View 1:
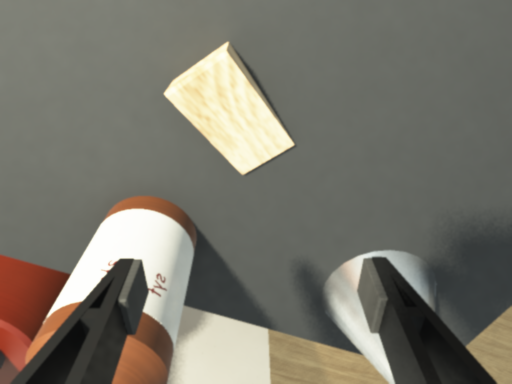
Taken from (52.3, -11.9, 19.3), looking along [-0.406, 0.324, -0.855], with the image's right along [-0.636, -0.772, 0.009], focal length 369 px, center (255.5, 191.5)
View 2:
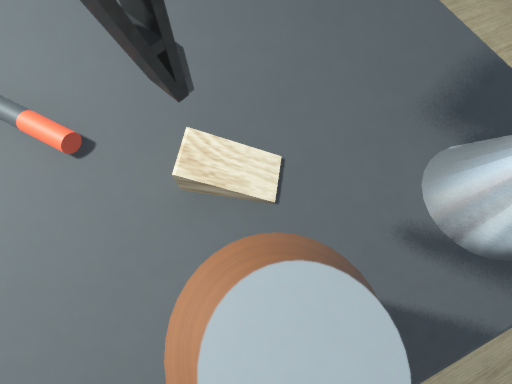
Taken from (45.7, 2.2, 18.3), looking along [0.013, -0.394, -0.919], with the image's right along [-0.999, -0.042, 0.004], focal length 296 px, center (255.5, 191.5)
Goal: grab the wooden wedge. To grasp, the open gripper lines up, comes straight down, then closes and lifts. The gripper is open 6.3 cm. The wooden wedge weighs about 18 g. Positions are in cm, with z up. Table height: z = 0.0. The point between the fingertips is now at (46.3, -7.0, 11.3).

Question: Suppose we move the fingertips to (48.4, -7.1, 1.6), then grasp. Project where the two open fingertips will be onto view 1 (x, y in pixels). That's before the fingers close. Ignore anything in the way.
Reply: (163, 109) and (291, 109)

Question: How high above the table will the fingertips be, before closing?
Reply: 1.6 cm

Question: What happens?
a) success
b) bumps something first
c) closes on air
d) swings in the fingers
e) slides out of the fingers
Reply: e
